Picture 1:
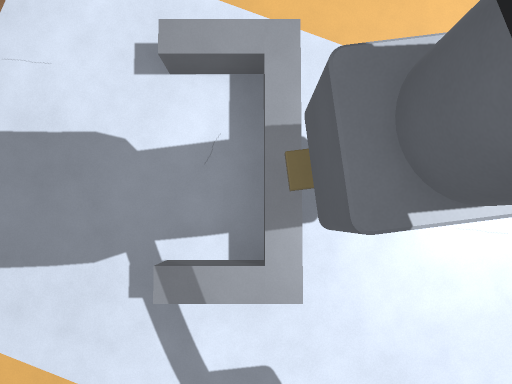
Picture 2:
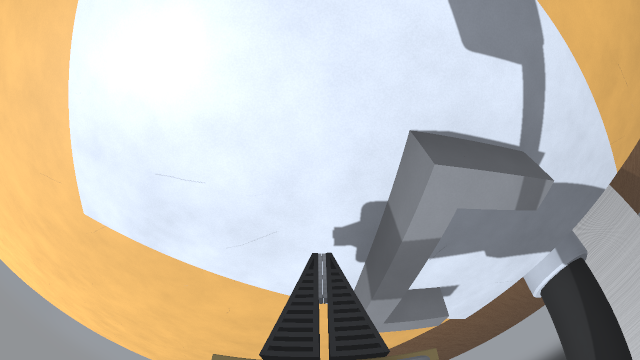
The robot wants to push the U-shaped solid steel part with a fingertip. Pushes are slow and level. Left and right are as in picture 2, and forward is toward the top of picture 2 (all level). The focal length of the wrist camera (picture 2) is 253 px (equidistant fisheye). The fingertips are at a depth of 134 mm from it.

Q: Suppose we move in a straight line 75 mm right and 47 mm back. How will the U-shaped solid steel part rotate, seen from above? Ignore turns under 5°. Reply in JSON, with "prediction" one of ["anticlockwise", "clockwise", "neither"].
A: {"prediction": "anticlockwise"}

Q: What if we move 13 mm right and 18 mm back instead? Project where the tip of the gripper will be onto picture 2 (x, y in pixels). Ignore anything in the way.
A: (344, 274)

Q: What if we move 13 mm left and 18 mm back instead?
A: (300, 274)

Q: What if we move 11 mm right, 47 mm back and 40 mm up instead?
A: (340, 351)

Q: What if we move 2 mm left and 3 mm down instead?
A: (318, 251)
